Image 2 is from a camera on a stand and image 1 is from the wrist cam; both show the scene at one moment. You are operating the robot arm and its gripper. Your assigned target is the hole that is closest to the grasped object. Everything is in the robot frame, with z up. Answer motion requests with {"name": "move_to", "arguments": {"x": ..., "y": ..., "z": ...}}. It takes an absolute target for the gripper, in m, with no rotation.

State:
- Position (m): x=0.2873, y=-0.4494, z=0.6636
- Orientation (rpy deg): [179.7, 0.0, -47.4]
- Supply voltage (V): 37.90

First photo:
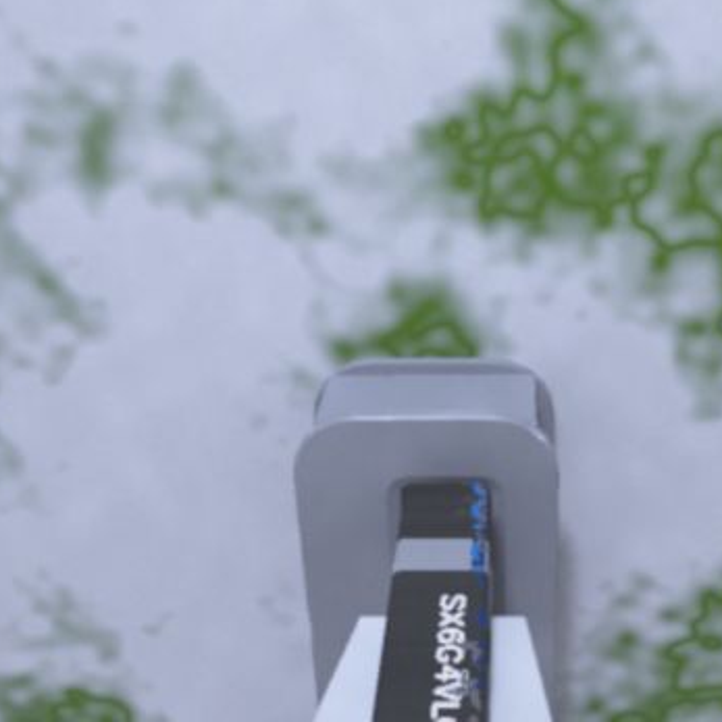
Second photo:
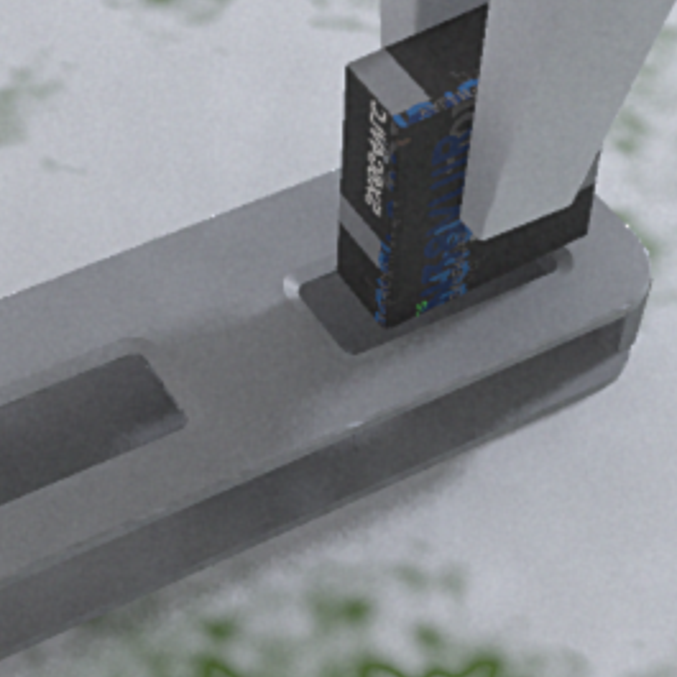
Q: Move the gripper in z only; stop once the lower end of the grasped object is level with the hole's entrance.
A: {"name": "move_to", "arguments": {"x": 0.2873, "y": -0.4494, "z": 0.6608}}
